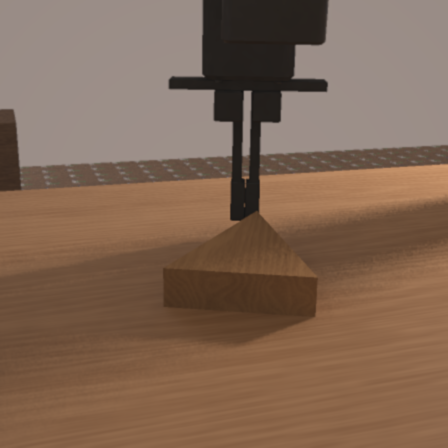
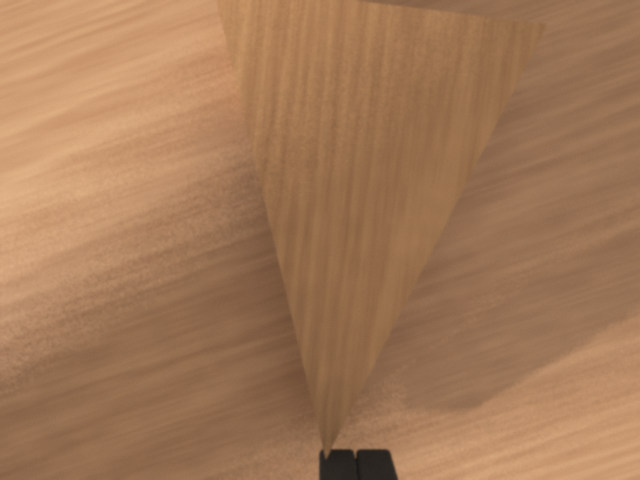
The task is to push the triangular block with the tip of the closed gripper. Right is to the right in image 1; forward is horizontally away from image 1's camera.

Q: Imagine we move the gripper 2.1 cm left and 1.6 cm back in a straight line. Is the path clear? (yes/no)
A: yes
